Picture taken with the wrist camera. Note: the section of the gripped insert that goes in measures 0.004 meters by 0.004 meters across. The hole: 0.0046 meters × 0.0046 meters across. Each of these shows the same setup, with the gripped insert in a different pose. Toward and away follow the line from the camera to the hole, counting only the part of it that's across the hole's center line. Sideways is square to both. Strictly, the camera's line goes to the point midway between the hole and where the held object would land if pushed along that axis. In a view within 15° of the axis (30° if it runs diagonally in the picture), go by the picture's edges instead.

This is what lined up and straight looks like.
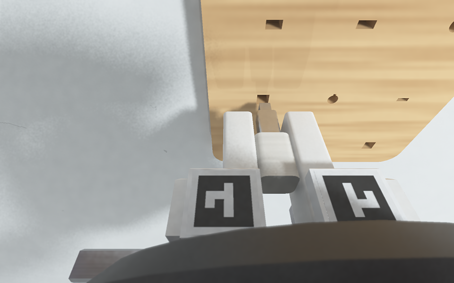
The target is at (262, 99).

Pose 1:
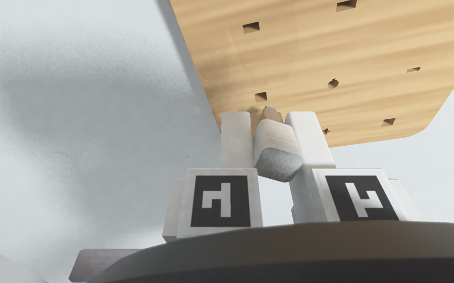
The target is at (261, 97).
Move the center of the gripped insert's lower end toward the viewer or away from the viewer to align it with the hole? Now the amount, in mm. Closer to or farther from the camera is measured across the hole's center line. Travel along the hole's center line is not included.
2.1 mm toward

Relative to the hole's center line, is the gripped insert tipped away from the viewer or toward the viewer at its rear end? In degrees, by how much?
19 degrees toward
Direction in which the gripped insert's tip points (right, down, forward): [0.09, -0.53, 0.84]

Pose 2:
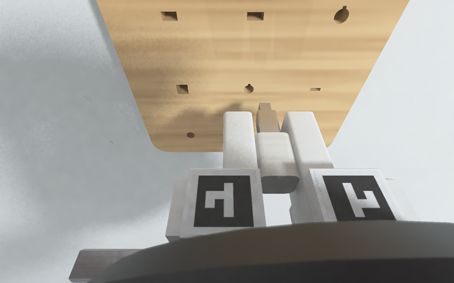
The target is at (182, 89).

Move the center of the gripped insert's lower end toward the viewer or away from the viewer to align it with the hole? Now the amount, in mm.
1.4 mm away

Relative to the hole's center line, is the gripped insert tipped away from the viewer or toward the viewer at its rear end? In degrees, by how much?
0 degrees
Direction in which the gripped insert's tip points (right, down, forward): [0.00, -0.75, 0.66]

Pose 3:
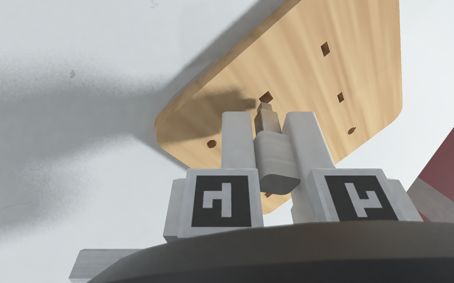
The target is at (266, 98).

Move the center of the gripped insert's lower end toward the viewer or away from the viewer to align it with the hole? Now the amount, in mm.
0.4 mm away

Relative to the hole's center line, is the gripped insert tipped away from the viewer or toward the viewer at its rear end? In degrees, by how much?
7 degrees toward
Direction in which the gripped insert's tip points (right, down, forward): [0.00, -0.75, 0.66]

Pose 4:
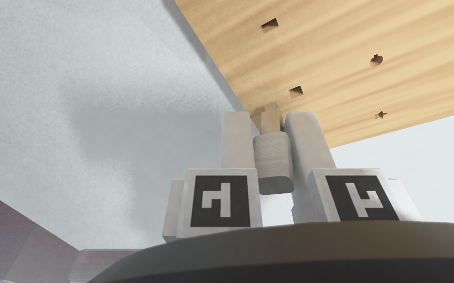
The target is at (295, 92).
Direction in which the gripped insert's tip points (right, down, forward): [0.13, -0.76, 0.63]

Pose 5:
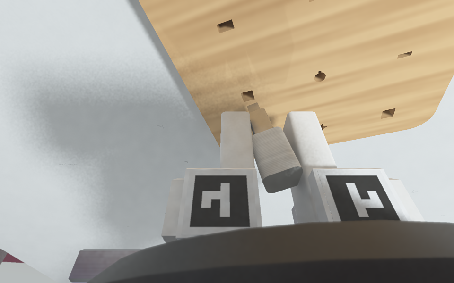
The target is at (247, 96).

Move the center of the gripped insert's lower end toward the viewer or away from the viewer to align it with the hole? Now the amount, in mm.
0.9 mm toward

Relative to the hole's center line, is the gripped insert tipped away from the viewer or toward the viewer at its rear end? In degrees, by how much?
2 degrees toward
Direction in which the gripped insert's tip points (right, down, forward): [-0.17, -0.70, 0.70]

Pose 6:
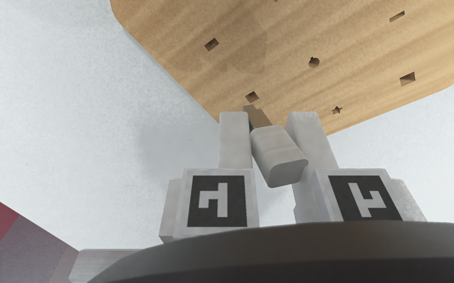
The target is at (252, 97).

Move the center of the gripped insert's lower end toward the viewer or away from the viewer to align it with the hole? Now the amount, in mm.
3.7 mm away

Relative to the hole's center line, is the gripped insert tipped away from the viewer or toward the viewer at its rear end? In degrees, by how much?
4 degrees toward
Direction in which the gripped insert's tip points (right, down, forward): [-0.25, -0.63, 0.74]

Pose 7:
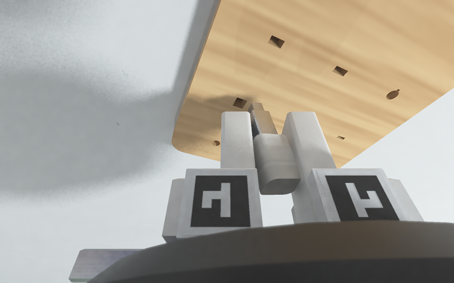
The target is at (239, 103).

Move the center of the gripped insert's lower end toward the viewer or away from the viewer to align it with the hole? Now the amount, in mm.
4.2 mm away

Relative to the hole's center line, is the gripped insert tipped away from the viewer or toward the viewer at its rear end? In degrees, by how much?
4 degrees away
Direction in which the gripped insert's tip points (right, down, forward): [-0.15, -0.78, 0.61]
